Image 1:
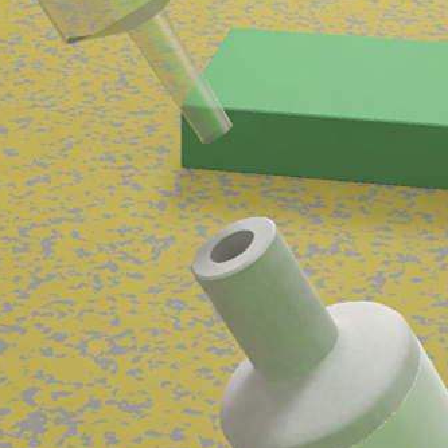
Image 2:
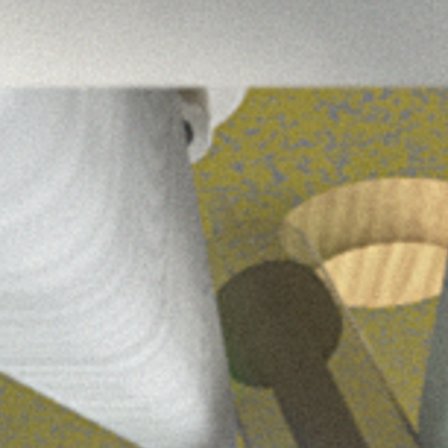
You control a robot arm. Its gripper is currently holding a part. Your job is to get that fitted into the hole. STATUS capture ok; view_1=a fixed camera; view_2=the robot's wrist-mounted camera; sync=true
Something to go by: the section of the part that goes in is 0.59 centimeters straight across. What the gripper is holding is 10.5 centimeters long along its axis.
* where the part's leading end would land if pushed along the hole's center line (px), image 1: [260, 204]
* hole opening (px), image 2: [173, 134]

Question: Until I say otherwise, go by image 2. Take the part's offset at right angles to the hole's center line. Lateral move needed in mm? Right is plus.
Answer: -6.5 mm

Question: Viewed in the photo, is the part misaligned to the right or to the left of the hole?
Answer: Right
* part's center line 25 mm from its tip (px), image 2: [258, 290]

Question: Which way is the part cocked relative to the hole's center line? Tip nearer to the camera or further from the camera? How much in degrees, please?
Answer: 1° further

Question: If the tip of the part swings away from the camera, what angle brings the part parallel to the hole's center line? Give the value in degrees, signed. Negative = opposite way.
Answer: -1
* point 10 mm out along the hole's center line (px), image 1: [196, 189]
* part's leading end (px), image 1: [217, 134]
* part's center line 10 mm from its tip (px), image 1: [178, 72]

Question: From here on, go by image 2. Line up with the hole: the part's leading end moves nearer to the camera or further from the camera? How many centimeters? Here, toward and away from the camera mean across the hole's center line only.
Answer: 0.62 cm nearer

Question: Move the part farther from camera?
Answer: No
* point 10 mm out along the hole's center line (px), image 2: [175, 166]
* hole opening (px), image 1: [232, 246]
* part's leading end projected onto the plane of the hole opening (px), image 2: [213, 163]
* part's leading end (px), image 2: [218, 204]

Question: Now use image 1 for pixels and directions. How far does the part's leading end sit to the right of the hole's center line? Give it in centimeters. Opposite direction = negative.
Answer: 0.64

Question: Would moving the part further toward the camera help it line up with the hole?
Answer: Yes
